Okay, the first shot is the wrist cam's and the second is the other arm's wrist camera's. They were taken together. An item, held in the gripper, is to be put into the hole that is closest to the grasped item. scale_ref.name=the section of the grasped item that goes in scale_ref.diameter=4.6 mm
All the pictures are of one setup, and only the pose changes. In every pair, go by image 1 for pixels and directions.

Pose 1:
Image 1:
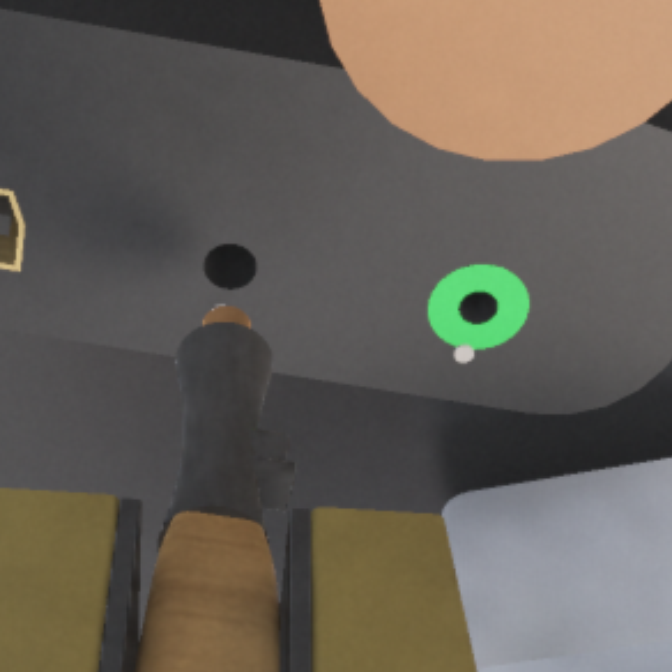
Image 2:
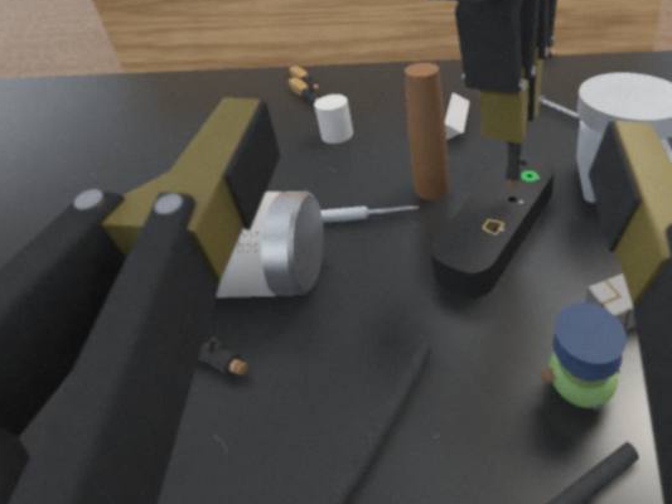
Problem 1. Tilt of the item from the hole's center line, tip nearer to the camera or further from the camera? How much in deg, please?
0 deg
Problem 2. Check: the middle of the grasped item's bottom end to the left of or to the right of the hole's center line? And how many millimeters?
0.0 mm
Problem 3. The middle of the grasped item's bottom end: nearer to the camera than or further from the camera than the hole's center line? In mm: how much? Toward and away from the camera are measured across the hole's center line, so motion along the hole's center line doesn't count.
0.0 mm

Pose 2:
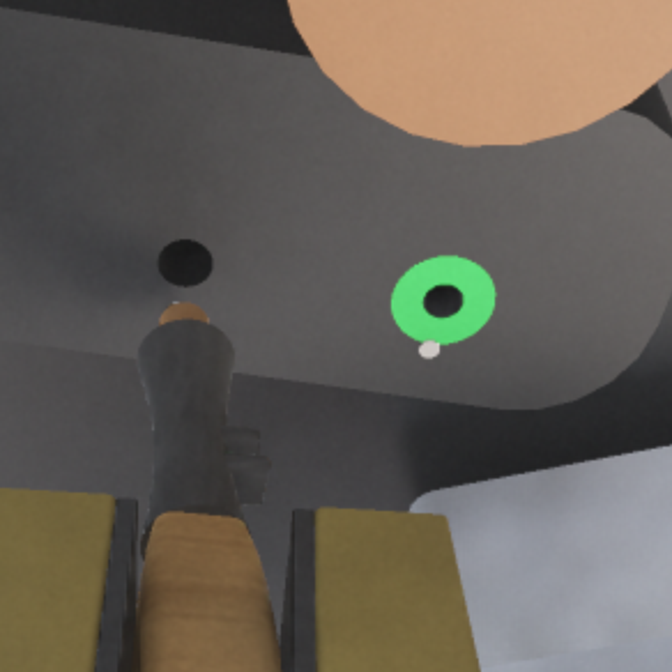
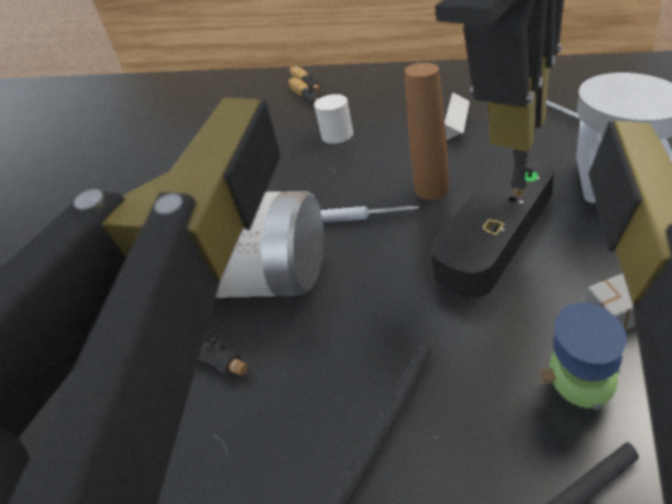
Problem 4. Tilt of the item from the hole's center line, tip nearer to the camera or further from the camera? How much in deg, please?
0 deg
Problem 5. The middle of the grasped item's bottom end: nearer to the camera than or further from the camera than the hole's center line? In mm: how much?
further, 3.2 mm
